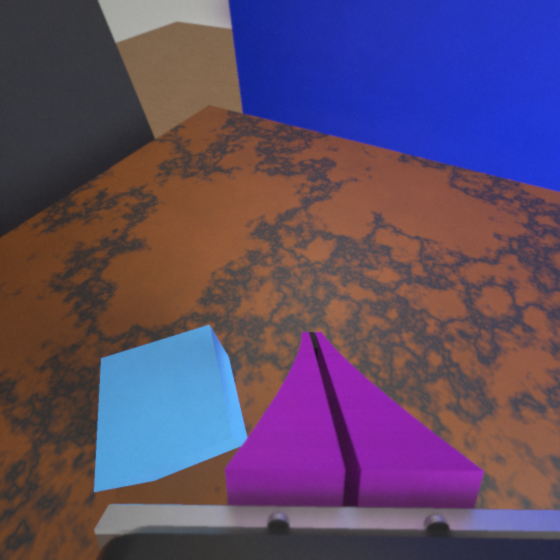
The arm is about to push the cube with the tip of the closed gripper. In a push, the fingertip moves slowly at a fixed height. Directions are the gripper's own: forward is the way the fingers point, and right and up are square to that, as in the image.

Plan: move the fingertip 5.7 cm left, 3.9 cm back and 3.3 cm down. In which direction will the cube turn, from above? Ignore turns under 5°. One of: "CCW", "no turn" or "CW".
CW
